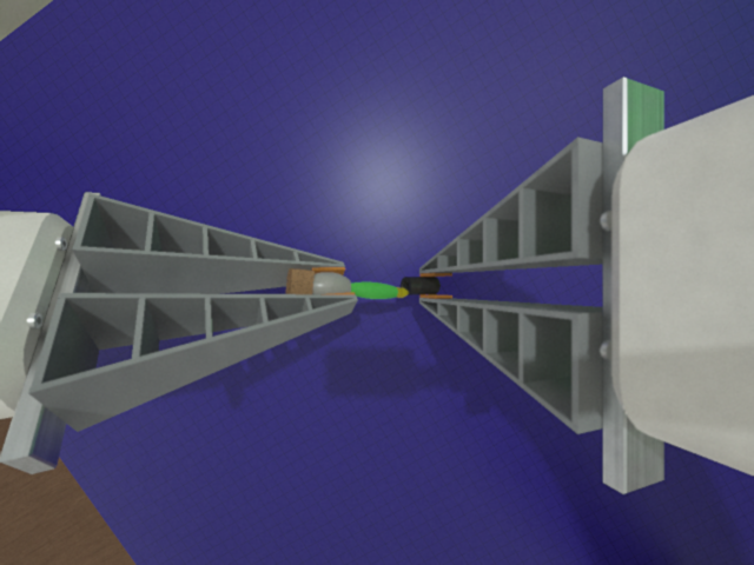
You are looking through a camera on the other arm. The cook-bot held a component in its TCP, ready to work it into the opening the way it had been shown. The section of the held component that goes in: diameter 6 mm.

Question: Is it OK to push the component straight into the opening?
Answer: Not yet. Tilt the component's back end 5 degrees toward the bottom of the picture and 4 degrees toward the viewer, pivoting on its tip. Shift the component 4.3 mm toward the top of the picture and 3.4 mm away from the viewer. Then guide it straight in.
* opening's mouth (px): (405, 286)
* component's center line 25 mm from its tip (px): (369, 290)
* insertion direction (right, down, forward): [0.87, -0.02, 0.49]
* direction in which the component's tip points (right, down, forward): [0.90, 0.07, 0.42]
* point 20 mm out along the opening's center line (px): (377, 286)
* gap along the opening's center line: 1.8 mm
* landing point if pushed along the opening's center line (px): (409, 293)
